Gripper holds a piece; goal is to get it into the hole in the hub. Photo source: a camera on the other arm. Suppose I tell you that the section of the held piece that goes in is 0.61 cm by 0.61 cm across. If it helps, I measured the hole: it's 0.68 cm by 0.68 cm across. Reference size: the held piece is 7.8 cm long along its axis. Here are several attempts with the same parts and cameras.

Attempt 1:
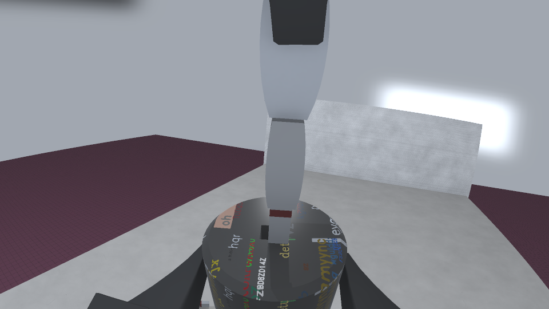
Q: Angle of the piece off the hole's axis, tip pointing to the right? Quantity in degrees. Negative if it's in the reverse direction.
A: -2
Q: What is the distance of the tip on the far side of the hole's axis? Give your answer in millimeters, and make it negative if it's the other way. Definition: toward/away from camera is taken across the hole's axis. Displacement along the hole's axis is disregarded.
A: -2.4

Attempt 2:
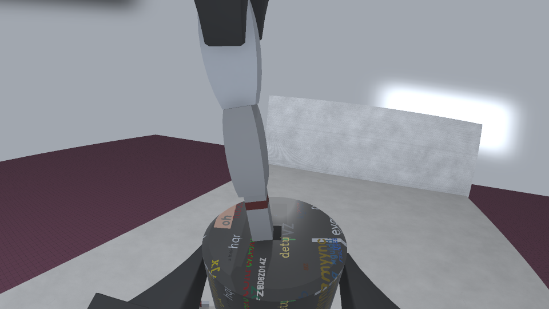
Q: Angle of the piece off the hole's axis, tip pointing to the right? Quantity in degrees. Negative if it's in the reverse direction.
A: 9
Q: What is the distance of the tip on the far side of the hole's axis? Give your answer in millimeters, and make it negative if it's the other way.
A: -3.0

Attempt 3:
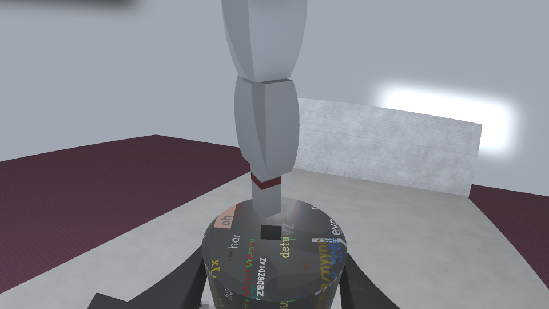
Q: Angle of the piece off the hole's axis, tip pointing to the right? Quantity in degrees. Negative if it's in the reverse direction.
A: 2
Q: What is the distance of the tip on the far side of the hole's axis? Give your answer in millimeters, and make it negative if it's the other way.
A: -0.1
